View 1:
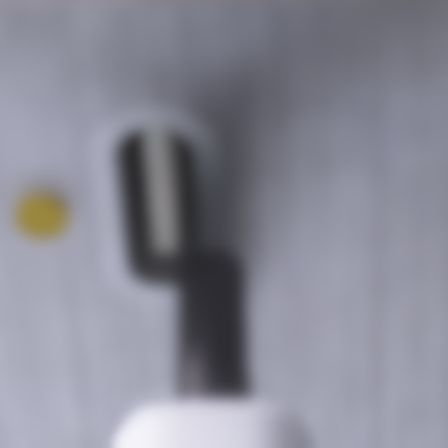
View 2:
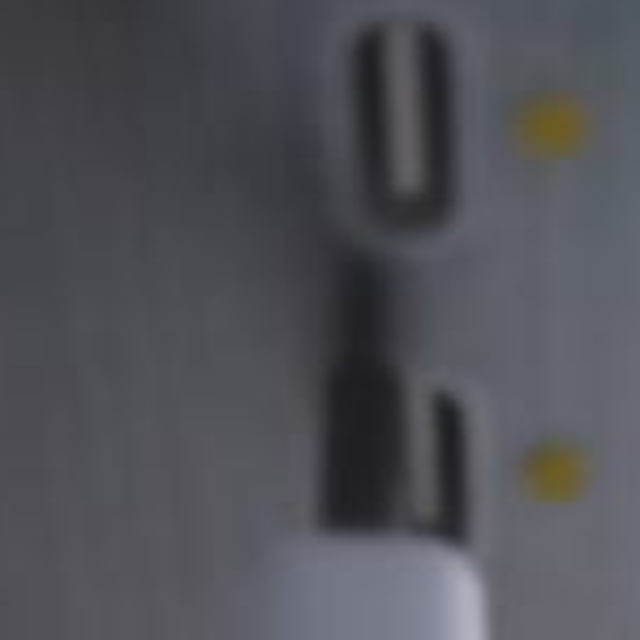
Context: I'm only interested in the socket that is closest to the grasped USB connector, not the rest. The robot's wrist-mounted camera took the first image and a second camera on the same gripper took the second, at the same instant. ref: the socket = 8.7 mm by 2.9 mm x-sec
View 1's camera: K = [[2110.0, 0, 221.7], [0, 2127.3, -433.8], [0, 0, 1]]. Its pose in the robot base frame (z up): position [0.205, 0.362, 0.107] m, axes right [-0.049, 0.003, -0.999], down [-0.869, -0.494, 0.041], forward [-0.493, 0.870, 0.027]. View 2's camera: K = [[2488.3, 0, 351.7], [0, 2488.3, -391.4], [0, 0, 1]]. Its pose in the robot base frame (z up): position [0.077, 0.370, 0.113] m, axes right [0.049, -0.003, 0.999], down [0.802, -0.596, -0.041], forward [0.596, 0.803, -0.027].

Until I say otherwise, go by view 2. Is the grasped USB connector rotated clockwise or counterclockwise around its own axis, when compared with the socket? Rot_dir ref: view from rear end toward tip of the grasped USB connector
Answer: Clockwise
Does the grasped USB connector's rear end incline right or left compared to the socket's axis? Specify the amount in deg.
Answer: 1 deg left
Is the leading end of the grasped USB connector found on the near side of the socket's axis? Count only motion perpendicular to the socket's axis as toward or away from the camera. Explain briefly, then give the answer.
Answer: View 2: tip at (364, 442), socket at (423, 476)
View 1: tip at (212, 318), socket at (159, 208)
Let g be the gap along the axis, d the offset away from view 2's camera, and s the offset to the right in view 2
s ≈ -1.8 mm
In view 2 it looks -1.0 mm out along the axis: 0.79 g + 0.61 d + 0.01 s = -1.0
In view 1 it looks 3.8 mm out along the axis: 0.77 g - 0.64 d + 0.04 s = 3.8
Solving: g = 1.8 mm, d = -3.9 mm
Answer: Yes
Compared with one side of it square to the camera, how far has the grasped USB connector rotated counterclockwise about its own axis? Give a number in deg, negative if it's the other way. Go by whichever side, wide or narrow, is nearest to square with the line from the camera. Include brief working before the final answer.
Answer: Across its tip, its midline runs from (323, 441) to (404, 442)
Square to the camera, that would run from (323, 441) to (404, 443)
So it's rolled about 1° counterclockwise
Answer: 1
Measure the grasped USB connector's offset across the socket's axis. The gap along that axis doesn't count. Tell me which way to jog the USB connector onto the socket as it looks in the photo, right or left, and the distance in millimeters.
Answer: Right, 1.8 millimeters
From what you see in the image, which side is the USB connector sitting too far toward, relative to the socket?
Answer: The left
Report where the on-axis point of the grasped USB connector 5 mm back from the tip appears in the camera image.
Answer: (361, 584)
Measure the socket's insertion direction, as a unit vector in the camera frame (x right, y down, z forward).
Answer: [0.00, -0.55, 0.84]
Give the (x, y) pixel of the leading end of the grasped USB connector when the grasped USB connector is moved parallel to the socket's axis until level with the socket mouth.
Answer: (363, 396)
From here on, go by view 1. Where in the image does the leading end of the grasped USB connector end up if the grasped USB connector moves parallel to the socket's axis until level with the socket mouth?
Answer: (212, 278)
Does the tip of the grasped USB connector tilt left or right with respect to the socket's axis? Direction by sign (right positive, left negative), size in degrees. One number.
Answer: -1
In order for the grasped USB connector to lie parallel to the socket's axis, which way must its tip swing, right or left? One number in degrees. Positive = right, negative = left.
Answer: 1
